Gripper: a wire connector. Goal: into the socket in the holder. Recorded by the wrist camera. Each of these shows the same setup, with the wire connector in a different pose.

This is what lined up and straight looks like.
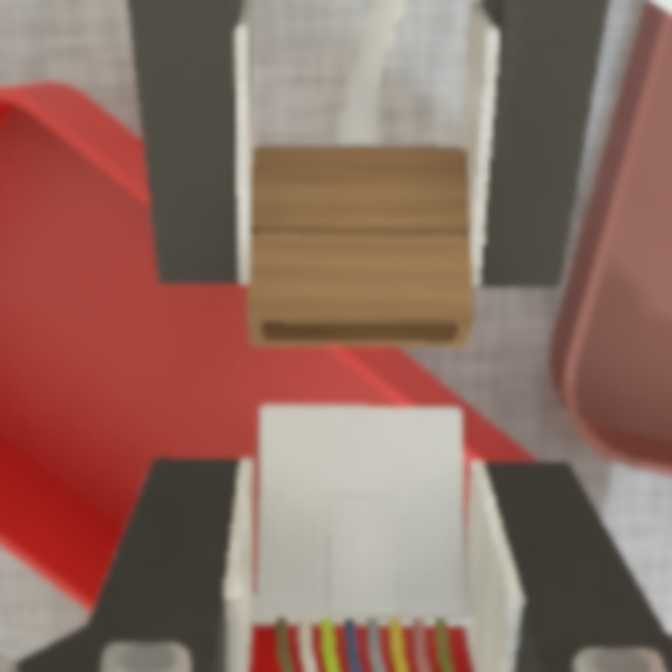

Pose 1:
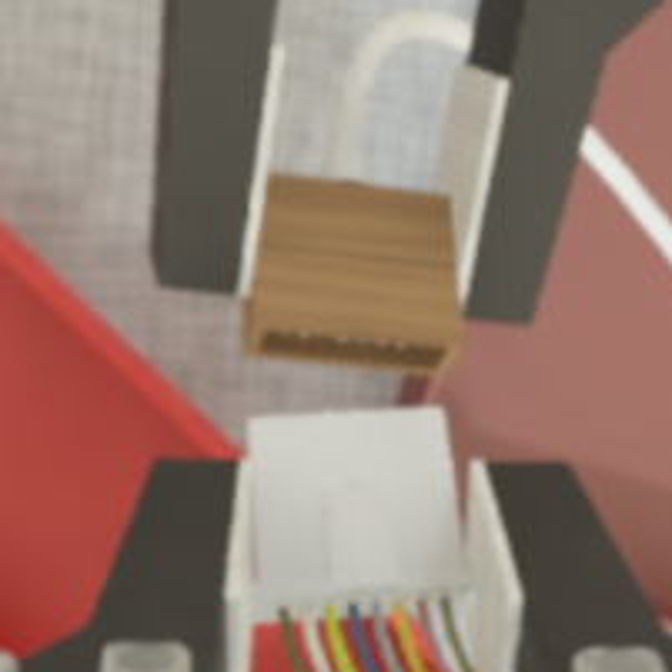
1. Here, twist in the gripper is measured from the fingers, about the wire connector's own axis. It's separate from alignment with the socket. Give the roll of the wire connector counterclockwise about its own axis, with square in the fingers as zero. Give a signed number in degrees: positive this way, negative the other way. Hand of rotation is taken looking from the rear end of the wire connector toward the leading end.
1

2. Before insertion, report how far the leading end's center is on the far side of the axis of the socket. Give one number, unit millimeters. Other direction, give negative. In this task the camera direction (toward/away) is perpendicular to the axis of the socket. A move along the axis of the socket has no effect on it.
-1

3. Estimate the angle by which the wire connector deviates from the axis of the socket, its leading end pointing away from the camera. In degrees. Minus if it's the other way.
8

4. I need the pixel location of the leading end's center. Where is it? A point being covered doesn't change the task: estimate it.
(344, 423)

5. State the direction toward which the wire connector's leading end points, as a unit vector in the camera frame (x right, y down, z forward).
[-0.06, -0.82, 0.57]

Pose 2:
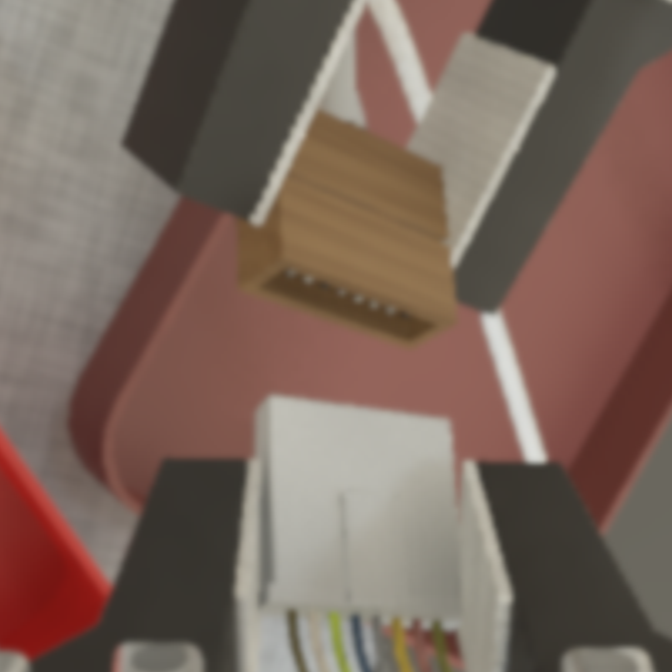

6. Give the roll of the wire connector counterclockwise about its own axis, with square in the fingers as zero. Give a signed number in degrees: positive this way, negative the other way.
-22

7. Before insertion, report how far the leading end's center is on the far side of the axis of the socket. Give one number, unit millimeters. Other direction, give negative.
6

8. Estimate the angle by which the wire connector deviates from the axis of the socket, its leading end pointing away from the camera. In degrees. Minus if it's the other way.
0

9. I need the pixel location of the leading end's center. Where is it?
(353, 415)

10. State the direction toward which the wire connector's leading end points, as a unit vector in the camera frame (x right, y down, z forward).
[-0.04, -0.92, 0.40]

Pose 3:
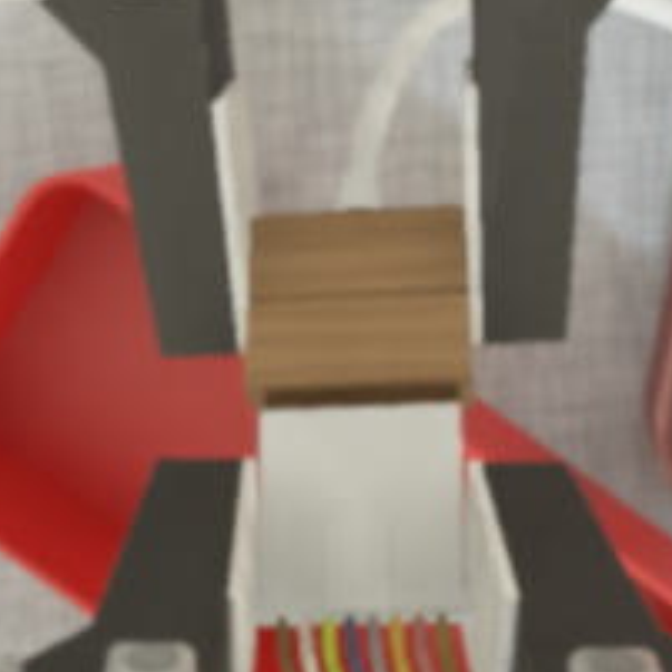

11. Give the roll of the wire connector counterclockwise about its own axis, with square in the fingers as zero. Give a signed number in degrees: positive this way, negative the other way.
7

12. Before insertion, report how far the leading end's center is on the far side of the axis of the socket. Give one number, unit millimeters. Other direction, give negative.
0

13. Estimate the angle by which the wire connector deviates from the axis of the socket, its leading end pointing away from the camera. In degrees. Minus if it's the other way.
0

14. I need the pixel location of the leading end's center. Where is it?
(360, 414)

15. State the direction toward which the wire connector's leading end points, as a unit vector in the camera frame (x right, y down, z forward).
[0.02, -0.92, 0.38]
